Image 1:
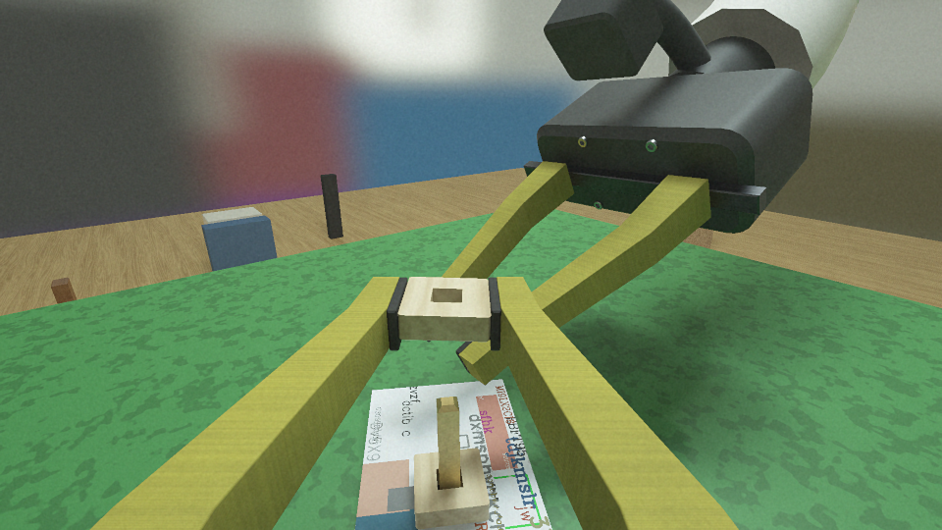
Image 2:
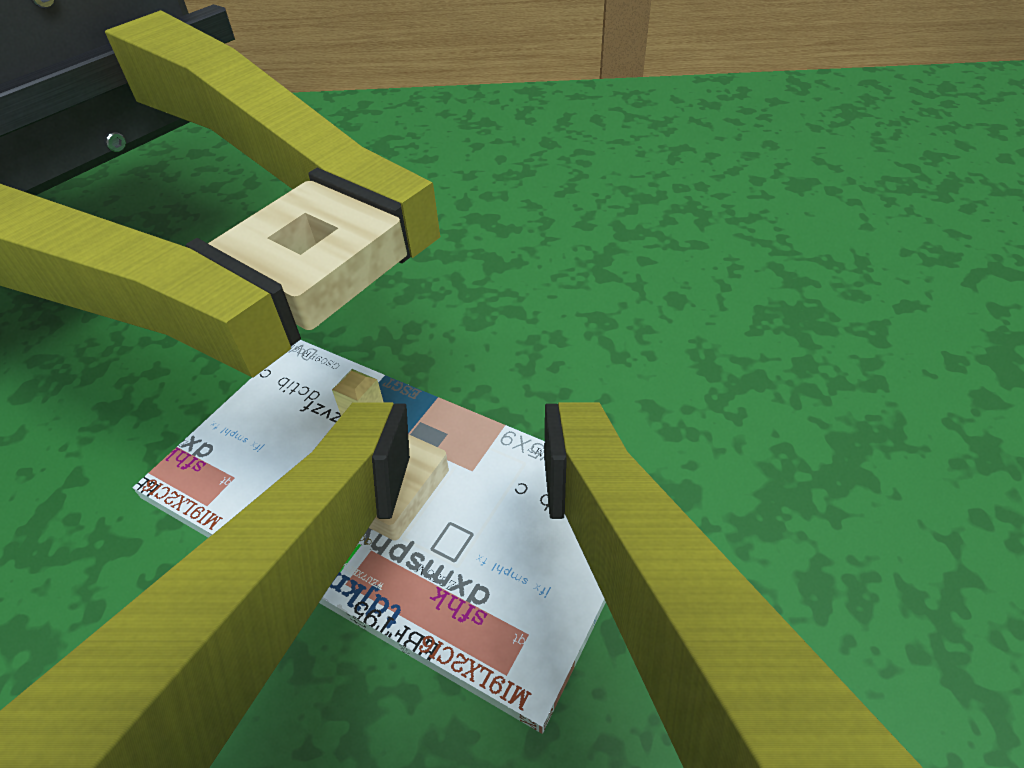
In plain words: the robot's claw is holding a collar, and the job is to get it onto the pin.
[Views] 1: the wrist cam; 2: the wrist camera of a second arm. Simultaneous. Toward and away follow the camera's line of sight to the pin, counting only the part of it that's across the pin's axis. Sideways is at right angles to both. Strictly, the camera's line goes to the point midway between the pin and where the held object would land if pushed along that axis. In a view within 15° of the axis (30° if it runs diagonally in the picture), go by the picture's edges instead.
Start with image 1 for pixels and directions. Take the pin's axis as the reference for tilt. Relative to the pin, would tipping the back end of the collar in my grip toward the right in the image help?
No
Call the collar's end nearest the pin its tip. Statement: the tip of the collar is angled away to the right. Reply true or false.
false
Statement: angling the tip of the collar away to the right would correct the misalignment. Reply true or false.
true
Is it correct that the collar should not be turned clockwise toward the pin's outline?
Yes
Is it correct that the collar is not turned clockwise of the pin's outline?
No
